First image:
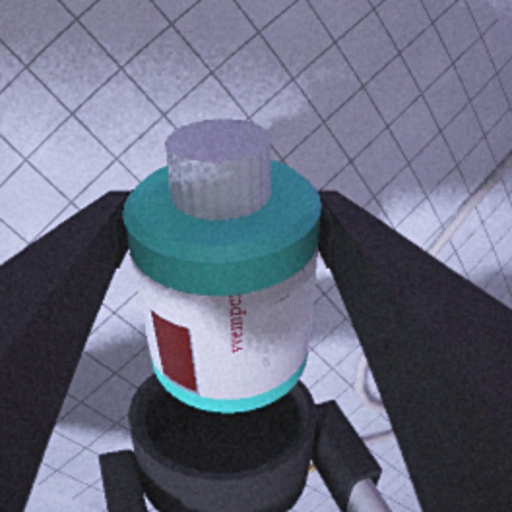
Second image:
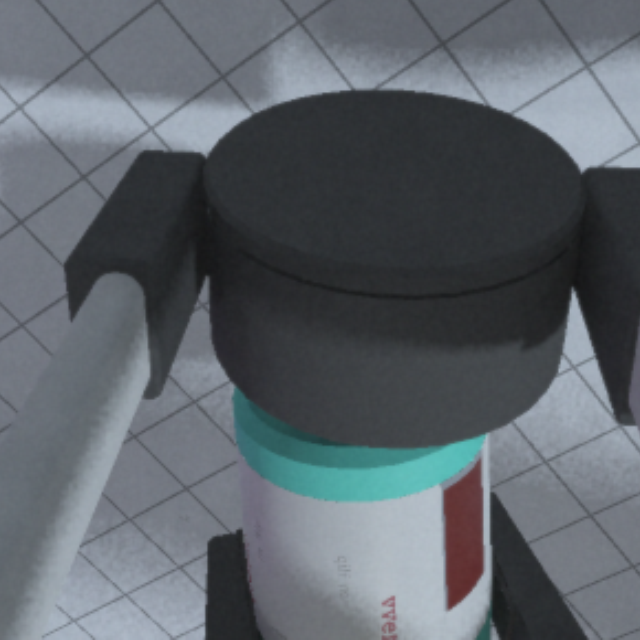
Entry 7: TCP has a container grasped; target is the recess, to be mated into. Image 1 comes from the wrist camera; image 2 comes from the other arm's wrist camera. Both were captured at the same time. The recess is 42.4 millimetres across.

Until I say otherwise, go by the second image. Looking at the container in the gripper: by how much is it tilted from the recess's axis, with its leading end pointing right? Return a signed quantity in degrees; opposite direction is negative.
-5
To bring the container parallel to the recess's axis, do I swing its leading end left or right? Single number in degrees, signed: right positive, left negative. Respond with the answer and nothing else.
+5
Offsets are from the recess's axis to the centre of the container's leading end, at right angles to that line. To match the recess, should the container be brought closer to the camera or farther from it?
Closer
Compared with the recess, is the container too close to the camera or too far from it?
Too far
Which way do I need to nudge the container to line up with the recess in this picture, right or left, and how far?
Right, 3.7 mm
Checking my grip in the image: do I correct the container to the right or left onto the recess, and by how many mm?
Right, 3.7 mm
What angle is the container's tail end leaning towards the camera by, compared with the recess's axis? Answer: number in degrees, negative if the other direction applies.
+10
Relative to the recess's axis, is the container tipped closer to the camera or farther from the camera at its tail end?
Closer
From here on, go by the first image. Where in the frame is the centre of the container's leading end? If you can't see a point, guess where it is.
(230, 353)
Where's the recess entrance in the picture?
(222, 408)
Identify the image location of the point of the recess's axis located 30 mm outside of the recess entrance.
(220, 318)
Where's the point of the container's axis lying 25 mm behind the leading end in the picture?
(226, 282)
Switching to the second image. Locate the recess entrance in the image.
(385, 318)
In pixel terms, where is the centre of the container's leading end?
(358, 376)
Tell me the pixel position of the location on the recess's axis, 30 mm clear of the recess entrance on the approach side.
(377, 469)
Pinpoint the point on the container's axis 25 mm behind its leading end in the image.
(365, 510)
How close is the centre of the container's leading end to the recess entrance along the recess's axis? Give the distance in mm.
15.0 mm
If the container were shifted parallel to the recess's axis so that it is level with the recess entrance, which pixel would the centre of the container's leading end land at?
(361, 298)
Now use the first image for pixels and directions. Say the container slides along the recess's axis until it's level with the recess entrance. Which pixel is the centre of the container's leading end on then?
(230, 395)
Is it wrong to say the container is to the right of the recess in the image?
No
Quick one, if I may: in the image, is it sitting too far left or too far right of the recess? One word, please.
right
